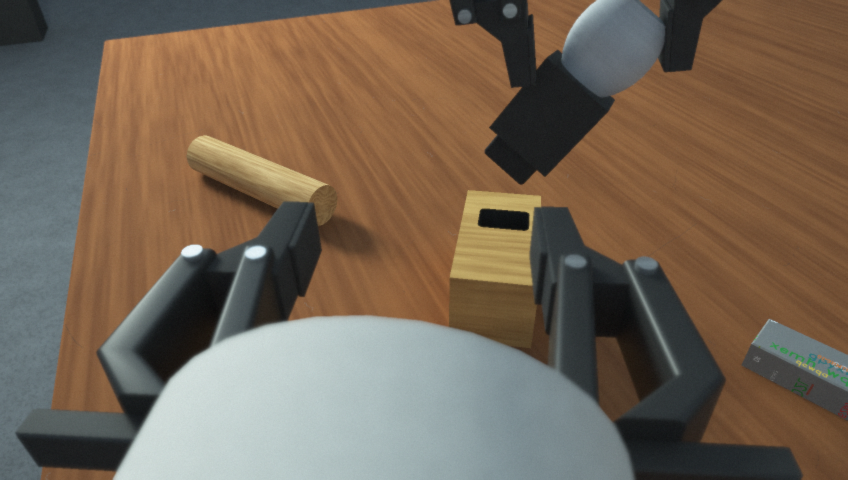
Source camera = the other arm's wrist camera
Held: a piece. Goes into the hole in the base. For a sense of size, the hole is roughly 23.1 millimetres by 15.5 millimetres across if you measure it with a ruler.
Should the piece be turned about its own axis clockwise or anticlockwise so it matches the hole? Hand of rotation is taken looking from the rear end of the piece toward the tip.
Anticlockwise

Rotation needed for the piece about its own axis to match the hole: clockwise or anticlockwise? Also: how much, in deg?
Anticlockwise, 17 degrees

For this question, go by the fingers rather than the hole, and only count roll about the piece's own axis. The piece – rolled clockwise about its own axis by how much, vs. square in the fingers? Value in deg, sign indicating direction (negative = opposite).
17

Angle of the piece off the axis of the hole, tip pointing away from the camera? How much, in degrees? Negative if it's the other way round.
1

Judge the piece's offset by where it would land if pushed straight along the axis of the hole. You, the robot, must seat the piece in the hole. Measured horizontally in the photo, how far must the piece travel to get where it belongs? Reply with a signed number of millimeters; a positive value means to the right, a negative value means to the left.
+1 mm

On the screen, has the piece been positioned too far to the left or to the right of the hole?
It has been positioned too far to the left.

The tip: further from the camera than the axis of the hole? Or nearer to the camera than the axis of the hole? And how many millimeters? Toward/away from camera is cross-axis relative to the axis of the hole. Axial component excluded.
Nearer, 12 mm

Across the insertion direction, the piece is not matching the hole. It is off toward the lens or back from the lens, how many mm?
Toward the lens, 12 mm.

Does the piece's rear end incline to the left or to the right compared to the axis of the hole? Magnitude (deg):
Right, 34 degrees

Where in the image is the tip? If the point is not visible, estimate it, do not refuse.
(506, 164)

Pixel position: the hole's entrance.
(503, 219)

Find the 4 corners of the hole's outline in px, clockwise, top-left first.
(480, 207), (529, 212), (529, 231), (477, 226)

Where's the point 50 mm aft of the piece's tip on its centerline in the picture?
(593, 66)

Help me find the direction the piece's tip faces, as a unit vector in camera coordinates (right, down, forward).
[-0.53, 0.62, 0.58]

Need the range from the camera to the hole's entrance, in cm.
26.7 cm

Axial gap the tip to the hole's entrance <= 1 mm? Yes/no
No

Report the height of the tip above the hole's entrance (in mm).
35 mm

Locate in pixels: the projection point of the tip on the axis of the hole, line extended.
(509, 150)

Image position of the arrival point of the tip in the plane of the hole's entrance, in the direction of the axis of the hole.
(500, 234)
